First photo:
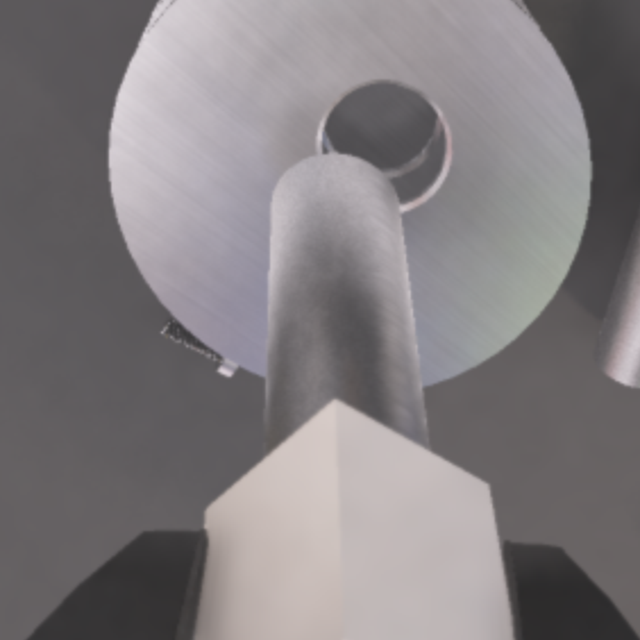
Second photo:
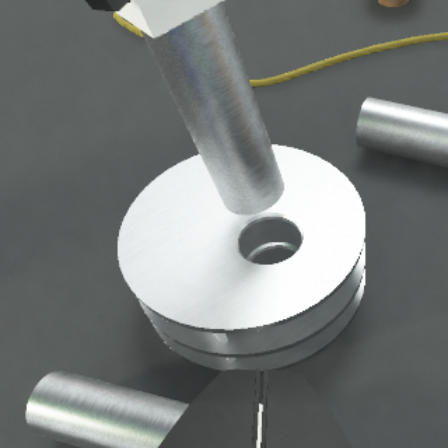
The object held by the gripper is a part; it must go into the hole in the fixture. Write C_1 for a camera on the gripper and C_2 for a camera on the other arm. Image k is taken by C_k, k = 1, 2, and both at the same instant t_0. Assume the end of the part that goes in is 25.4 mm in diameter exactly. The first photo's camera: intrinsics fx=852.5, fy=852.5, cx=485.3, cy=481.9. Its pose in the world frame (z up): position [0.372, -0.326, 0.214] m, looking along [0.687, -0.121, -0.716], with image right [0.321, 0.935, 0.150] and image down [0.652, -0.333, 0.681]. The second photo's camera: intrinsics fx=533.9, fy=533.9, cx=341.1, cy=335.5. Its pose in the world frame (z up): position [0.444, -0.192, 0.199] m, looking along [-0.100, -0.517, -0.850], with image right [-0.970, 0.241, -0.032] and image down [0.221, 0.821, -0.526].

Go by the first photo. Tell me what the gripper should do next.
Tilt the part's back end 8 degrees nearer to the camera, pivoting on its tip. Shift the part 11 mm to the right and 6 mm nearer to the camera. Then slide it straight in.

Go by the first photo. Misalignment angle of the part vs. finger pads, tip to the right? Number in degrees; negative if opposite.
-5
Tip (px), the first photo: [336, 211]
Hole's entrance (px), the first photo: [385, 150]
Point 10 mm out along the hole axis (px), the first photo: [388, 170]
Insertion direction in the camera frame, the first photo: [-0.15, -0.68, 0.72]
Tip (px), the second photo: [253, 192]
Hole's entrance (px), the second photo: [269, 237]
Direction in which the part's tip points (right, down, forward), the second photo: [0.17, 0.54, 0.82]
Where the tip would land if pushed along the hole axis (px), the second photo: [259, 217]
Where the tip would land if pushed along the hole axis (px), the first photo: [335, 182]

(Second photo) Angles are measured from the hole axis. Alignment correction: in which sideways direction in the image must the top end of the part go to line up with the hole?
Right

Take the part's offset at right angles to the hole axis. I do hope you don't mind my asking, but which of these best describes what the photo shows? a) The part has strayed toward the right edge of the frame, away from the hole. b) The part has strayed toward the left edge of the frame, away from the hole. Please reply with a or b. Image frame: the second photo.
b

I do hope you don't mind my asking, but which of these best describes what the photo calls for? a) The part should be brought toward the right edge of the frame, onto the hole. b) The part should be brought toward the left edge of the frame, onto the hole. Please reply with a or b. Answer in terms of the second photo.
a
